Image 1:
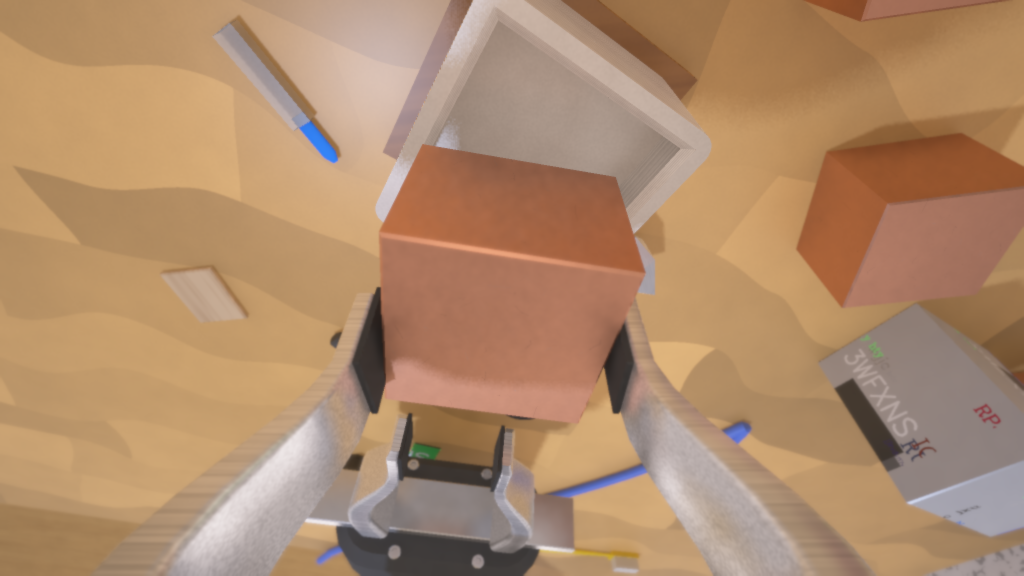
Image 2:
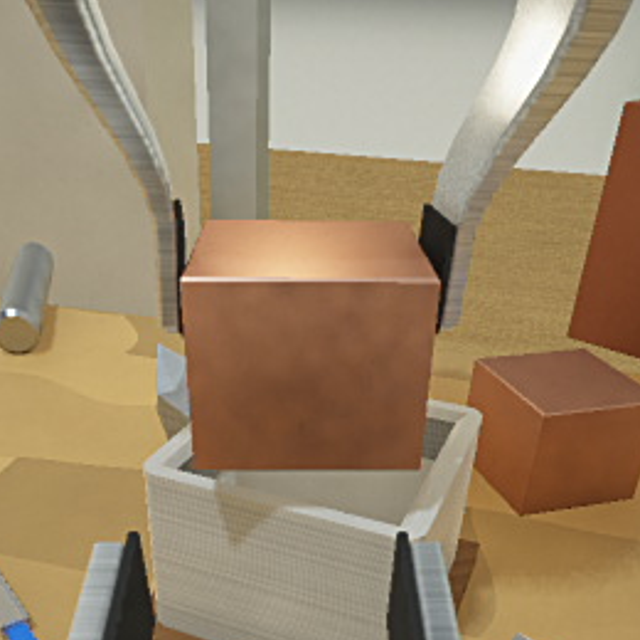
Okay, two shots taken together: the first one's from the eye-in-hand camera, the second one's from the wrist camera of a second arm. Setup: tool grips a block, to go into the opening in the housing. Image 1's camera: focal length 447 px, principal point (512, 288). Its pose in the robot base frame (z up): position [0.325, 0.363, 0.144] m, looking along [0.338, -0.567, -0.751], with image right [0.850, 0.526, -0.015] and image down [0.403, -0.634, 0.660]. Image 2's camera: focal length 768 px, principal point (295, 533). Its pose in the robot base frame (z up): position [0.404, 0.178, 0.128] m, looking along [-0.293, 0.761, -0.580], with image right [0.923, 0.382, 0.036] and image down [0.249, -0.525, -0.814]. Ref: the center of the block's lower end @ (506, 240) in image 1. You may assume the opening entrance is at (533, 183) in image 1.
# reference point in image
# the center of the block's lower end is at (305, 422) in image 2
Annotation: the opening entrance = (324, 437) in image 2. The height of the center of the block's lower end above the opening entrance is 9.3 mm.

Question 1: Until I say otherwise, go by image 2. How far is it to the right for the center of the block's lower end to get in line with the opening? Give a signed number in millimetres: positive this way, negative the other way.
4.3
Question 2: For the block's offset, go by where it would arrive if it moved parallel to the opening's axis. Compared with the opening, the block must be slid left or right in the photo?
Right
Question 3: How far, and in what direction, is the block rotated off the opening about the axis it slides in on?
23 degrees counterclockwise
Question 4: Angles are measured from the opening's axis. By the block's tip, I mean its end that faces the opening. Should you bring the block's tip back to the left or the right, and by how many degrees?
The left, 2°
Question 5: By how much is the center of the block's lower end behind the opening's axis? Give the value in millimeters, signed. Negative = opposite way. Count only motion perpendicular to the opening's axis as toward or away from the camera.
-11.2
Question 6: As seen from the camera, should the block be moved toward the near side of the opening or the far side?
far
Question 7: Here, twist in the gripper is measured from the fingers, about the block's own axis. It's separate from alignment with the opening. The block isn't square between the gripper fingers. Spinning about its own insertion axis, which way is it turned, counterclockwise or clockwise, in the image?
clockwise
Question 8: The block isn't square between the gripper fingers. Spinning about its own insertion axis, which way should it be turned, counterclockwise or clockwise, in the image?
counterclockwise
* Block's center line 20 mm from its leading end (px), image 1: (501, 294)
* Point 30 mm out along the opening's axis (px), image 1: (537, 260)
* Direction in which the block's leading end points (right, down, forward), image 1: [0.04, -0.64, 0.77]
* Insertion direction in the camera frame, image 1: [0.01, -0.66, 0.75]
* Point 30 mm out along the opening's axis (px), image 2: (333, 303)
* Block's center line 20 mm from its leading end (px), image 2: (307, 324)
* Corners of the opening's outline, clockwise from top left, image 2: (173, 463), (269, 376), (457, 415), (399, 520)
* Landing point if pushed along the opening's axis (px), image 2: (303, 462)
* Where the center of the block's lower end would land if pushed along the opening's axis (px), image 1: (506, 219)
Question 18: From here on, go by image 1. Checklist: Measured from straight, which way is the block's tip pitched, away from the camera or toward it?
The tip is pitched 2° away from the camera.
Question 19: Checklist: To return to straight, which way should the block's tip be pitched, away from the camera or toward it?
The tip should be pitched 2° toward the camera.
